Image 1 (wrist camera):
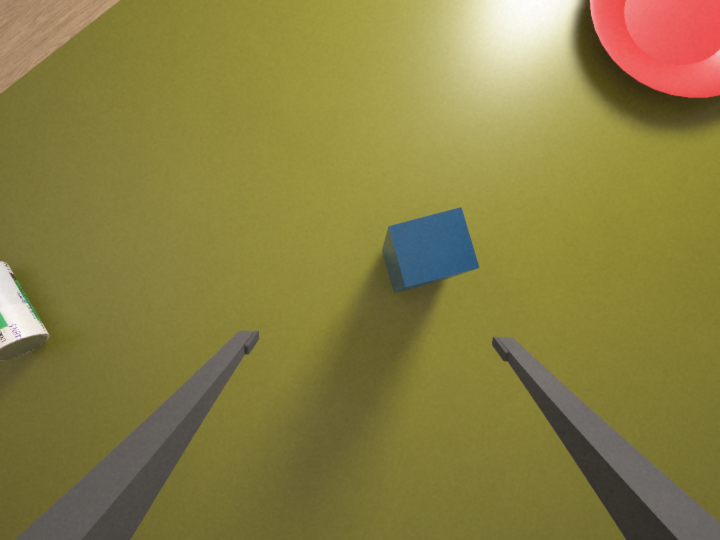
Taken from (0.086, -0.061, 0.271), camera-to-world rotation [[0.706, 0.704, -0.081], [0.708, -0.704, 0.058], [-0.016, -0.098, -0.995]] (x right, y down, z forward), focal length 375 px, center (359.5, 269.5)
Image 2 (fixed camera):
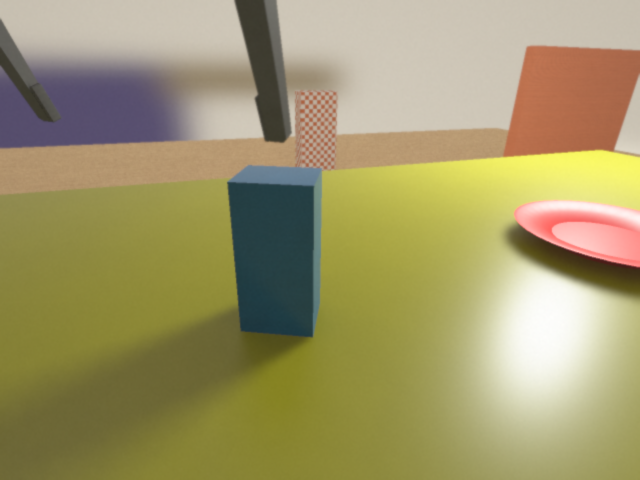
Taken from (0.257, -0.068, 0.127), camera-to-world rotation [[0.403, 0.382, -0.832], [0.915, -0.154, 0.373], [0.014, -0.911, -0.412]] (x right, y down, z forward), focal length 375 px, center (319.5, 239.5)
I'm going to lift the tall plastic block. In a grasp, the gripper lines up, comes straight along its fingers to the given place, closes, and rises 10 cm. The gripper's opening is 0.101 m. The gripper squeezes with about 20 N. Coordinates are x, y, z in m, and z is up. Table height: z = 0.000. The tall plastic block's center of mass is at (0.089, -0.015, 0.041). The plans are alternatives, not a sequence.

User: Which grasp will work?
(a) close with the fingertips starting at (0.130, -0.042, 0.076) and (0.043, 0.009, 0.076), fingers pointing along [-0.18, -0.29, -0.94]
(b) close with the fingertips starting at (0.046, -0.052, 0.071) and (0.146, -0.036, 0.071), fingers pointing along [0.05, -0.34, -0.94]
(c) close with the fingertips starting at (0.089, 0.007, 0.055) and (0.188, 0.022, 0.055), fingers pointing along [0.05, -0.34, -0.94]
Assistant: (a)
